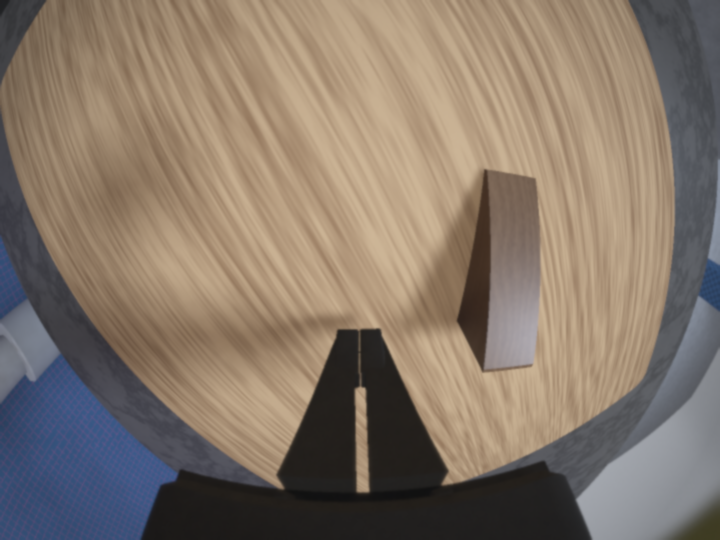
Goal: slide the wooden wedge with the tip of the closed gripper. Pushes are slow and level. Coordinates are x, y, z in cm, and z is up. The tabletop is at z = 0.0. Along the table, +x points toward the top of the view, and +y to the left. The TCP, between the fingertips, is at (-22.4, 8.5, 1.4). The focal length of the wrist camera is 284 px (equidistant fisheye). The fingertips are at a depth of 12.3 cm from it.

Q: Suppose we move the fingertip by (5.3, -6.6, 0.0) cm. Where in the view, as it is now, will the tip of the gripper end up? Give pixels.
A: (520, 221)

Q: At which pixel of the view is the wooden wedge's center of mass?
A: (502, 286)

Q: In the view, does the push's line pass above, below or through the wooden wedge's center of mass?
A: Above it

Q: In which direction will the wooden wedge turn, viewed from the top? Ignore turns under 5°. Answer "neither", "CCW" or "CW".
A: CW
